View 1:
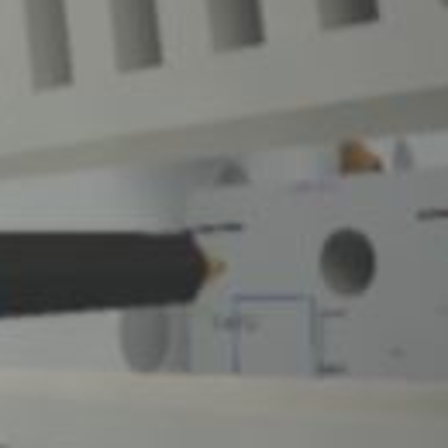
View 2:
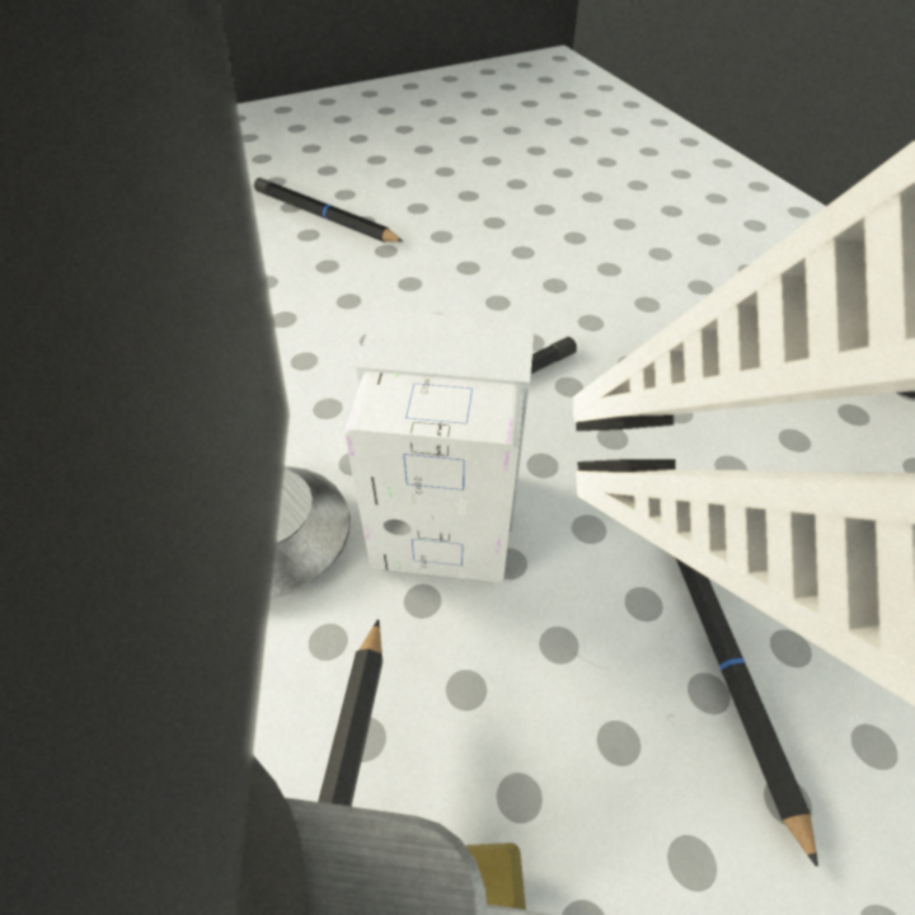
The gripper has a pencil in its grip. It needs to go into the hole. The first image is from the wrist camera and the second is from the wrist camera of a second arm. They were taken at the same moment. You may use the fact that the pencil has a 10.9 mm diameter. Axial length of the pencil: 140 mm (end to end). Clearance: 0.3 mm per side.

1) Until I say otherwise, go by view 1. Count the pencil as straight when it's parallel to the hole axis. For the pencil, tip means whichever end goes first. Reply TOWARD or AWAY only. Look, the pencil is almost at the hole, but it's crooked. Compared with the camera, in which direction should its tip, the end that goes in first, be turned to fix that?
TOWARD
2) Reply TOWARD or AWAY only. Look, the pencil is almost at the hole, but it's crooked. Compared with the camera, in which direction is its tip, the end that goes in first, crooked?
AWAY
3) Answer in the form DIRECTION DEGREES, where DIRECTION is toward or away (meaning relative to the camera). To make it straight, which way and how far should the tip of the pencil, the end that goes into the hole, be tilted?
toward 4
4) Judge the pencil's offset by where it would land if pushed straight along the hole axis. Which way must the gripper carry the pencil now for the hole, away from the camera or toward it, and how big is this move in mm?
Toward the camera, 3 mm.
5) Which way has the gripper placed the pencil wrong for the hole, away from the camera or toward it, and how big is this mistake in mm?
Away from the camera, 3 mm.
